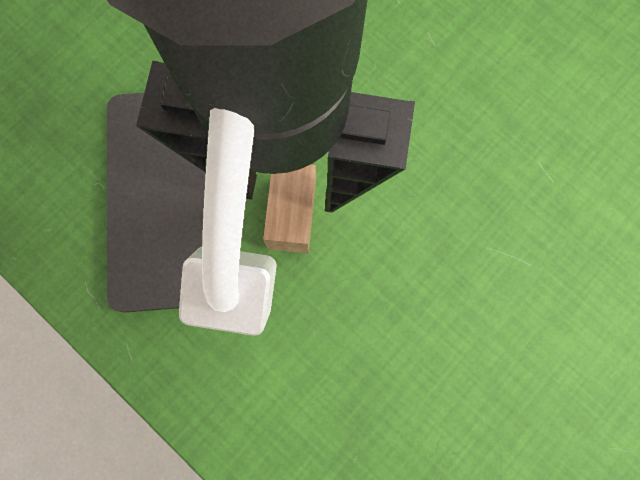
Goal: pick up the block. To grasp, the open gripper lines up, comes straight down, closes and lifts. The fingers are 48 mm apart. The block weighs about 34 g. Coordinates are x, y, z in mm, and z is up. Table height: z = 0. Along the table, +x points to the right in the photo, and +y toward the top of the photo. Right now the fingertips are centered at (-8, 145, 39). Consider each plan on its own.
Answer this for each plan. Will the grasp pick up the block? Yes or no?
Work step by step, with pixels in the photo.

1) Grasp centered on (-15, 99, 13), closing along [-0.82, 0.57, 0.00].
Open fingertips: (253, 248) and (310, 287)
Their height above the table: 13 mm
Way in: clear.
The fingers overlap it by 23 mm from their tips.
They meet a corner or a slope.
That's too steep for friction to hold.
Answer: No

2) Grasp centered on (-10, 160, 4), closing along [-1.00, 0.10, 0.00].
Open fingertips: (257, 183) and (323, 189)
Their height above the table: 4 mm
Way in: clear.
The fingers overlap it by 31 mm from their tips.
Width at the pads: 28 mm
Once gripped, the pads press on it head-on.
Weight: about 34 g
Center of mass: (291, 208), 22 mm horizontally from the middle of where it's gripped
The pads can hold that.
Answer: Yes

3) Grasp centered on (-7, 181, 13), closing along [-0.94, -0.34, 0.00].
Open fingertips: (262, 165) and (325, 143)
Their height above the table: 13 mm
Way in: clear.
The fingers overlap it by 23 mm from their tips.
They only catch its edge, so the first finger pushes it aside.
Answer: No

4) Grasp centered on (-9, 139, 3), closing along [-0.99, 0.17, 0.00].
Open fingertips: (258, 209) and (324, 220)
Their height above the table: 3 mm
Way in: clear.
The fingers overlap it by 33 mm from their tips.
Width at the pads: 29 mm
Once gripped, the pads press on it head-on.
Weight: about 34 g
Center of mass: (291, 208), 1 mm horizontally from the middle of where it's gripped
The pads can hold that.
Answer: Yes

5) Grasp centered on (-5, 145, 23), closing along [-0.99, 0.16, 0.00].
Open fingertips: (262, 194) and (331, 205)
Their height above the table: 23 mm
Way in: clear.
The fingers overlap it by 13 mm from their tips.
Width at the pads: 28 mm
Once gripped, the pads press on it head-on.
Weight: about 34 g
Center of mass: (291, 208), 5 mm horizontally from the middle of where it's gripped
The pads can hold that.
Answer: Yes

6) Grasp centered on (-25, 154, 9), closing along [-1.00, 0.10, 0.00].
Open fingertips: (235, 189) and (302, 195)
Their height above the table: 9 mm
Way in: a finger hits the block at (300, 196).
Answer: No
